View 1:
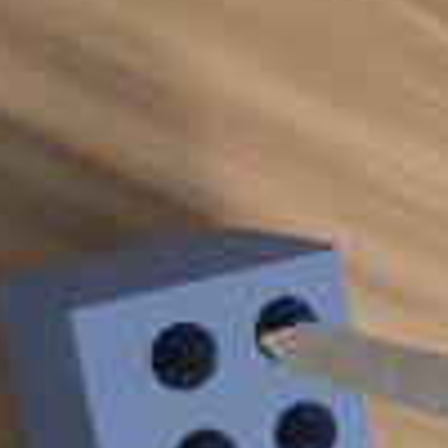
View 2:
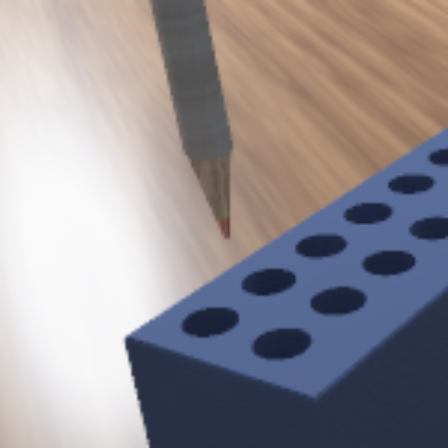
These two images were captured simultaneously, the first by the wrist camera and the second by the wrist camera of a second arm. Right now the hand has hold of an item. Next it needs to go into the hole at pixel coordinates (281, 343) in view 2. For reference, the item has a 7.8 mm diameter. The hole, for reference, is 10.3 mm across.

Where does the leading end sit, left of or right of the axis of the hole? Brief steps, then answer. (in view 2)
Leading end at [227, 237], hole at [281, 343]
Gap along the axis ≈ 21.2 mm
Pushed straight in, it lands at [246, 349]
Its miss has a component of 35.9 px left
Scale that way ≈ 5.96 px/mm
Offset = 35.9 / 5.96 = 6.0 mm
So: Left

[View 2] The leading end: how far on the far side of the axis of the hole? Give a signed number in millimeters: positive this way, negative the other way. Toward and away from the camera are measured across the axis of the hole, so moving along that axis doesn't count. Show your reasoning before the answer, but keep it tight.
View 2: leading end at [227, 237], hole at [281, 343]
View 1: leading end at [259, 338], hole at [184, 356]
Let g be the gap along the axis, d the offset away from view 2's camera, and s the offset to the right in view 2
s ≈ -6.0 mm
In view 2 it looks 18.1 mm out along the axis: 0.86 g + 0.52 d + 0.01 s = 18.1
In view 1 it looks 8.4 mm out along the axis: 0.35 g + 0.92 d - 0.18 s = 8.4
Solving: g = 21.2 mm, d = -0.1 mm
So: -0.1
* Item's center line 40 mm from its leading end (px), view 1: [400, 375]
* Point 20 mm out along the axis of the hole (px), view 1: [233, 375]
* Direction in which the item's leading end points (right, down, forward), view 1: [-0.52, -0.10, 0.85]
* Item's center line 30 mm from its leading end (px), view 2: [188, 53]
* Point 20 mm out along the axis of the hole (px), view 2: [265, 238]
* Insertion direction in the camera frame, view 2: [0.06, 0.85, 0.52]
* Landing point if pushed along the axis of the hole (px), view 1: [206, 321]

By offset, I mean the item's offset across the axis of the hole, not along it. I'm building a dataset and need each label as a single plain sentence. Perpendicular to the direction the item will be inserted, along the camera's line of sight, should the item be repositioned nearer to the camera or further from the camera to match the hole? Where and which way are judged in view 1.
It should be repositioned nearer to the camera.

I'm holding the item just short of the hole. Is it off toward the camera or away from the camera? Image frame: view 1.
It's off away from the camera.
